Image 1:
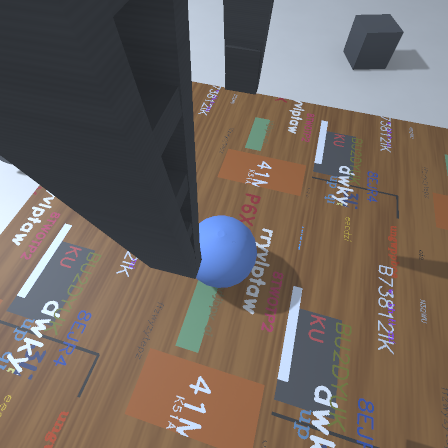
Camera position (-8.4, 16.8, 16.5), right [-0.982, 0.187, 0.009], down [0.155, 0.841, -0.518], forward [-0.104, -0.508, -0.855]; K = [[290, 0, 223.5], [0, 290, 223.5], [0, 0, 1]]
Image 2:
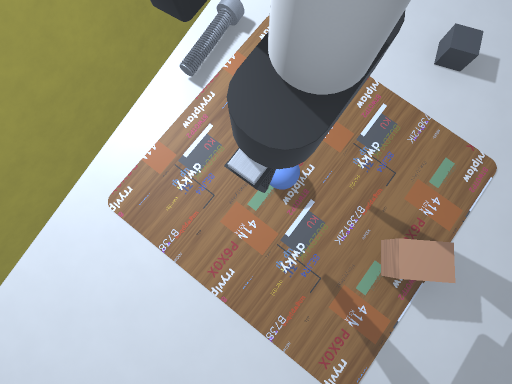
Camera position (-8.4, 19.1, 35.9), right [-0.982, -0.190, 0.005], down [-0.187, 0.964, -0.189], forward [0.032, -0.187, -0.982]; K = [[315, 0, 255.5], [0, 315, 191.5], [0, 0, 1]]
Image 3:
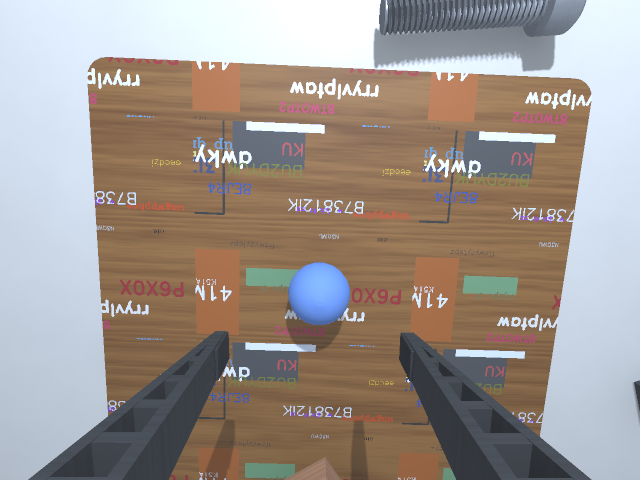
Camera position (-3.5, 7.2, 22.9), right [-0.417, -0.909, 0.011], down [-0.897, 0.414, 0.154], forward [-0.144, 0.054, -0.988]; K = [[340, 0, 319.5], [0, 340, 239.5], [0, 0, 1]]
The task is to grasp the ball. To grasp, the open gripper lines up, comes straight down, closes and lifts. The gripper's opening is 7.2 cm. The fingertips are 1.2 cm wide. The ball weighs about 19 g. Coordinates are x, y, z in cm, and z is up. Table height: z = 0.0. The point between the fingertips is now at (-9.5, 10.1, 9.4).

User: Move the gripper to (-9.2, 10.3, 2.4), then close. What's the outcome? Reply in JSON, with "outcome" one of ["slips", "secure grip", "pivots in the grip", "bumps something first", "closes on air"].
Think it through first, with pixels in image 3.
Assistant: Open fingertips: (251, 291) and (366, 292)
Their height above the table: 2.4 cm
Way in: clear.
The fingers overlap it by 1.6 cm from their tips.
Width at the pads: 3.7 cm
Once gripped, the pads press on it about 10° from head-on.
Weight: about 19 g
Center of mass: (319, 293), 0.2 cm horizontally from the middle of where it's gripped
The pads can hold that.
Answer: {"outcome": "secure grip"}
